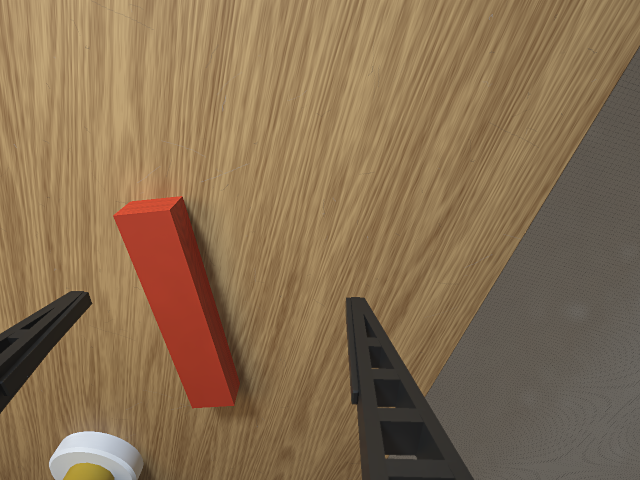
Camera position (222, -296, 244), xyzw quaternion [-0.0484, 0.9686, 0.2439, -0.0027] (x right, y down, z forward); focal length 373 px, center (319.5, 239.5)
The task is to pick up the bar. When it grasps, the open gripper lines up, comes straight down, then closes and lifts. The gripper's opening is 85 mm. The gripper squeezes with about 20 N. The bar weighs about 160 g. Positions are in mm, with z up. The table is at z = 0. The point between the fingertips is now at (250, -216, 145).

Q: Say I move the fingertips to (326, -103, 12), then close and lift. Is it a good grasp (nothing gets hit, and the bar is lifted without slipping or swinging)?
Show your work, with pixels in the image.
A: Open fingertips: (115, 301) and (223, 304)
Their height above the table: 12 mm
Way in: clear.
The fingers overlap it by 13 mm from their tips.
Width at the pads: 39 mm
Once gripped, the pads press on it about 10° from head-on.
Weight: about 160 g
Center of mass: (187, 314), 12 mm horizontally from the middle of where it's gripped
The pads can hold that.
Answer: Yes
